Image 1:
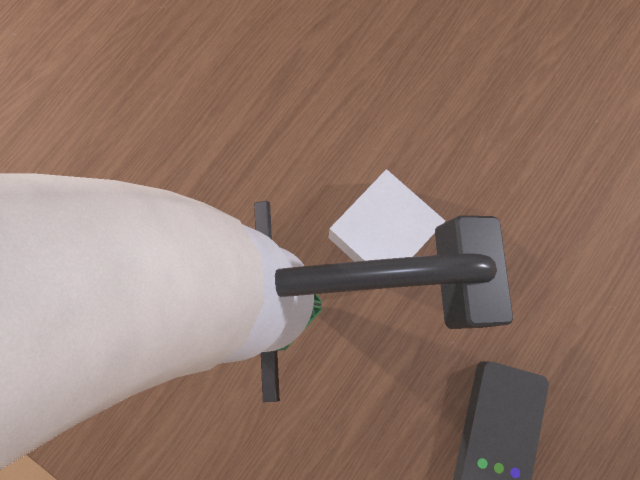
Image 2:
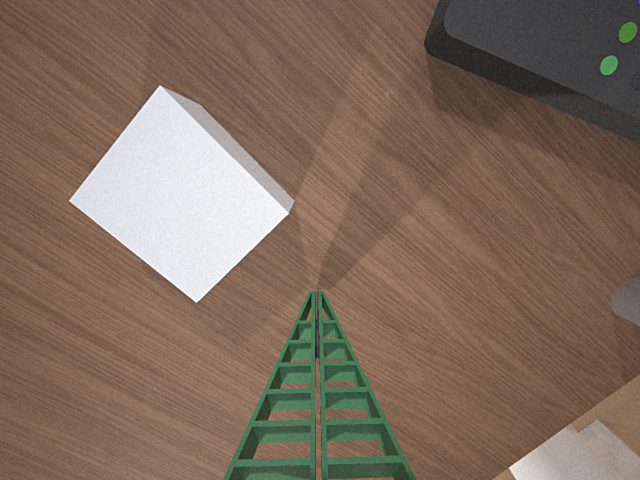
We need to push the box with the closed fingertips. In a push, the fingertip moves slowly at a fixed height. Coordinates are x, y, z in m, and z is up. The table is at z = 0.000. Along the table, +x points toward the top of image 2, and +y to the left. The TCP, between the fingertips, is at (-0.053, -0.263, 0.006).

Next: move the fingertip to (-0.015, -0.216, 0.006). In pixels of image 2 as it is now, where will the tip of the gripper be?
(229, 236)

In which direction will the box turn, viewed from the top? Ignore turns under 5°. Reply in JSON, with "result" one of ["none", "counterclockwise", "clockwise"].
{"result": "clockwise"}

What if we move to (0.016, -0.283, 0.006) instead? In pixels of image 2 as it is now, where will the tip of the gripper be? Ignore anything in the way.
(356, 175)

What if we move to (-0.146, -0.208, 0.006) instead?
(237, 420)

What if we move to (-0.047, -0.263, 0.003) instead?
(316, 287)
